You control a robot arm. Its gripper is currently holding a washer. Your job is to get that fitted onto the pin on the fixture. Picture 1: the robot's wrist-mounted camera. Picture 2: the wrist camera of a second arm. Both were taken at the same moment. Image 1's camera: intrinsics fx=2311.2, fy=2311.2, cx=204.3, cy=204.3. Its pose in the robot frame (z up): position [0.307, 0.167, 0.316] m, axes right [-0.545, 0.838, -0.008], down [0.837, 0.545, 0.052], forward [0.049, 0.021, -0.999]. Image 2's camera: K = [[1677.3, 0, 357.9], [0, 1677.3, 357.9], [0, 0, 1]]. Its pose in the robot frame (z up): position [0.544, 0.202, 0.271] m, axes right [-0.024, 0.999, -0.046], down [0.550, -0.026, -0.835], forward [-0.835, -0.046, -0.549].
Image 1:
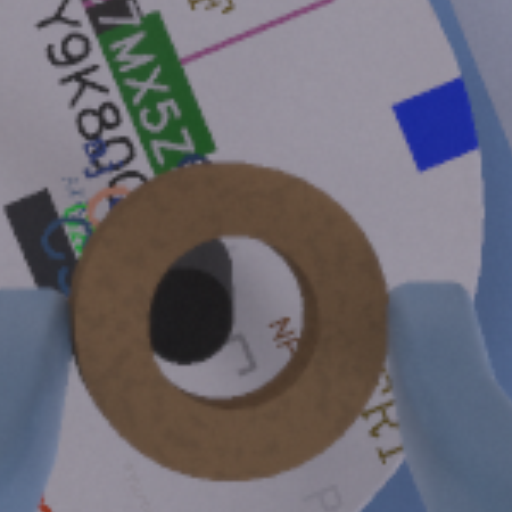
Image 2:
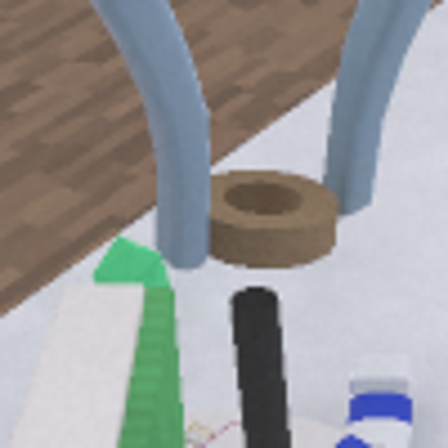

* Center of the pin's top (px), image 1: [185, 316]
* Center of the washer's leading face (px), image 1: [220, 314]
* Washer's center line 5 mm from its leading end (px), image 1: [231, 321]
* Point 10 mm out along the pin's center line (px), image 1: [182, 330]
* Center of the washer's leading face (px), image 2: [261, 237]
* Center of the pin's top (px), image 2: [254, 299]
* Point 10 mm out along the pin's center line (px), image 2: [248, 242]
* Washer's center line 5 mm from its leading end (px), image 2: [263, 207]
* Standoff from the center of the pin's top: 9.4 mm
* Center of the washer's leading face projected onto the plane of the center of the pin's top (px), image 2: [266, 291]
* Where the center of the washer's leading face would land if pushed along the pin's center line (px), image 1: [220, 302]
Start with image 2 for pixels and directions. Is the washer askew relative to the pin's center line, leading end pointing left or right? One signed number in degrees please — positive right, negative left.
-7
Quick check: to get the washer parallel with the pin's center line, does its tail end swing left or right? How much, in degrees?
Left, 7°
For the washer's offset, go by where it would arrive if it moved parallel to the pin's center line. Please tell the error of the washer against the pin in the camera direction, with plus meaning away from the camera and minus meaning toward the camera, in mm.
+2.2 mm
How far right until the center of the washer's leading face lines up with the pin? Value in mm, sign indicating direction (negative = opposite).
-2.0
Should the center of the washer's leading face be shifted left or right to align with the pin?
Left
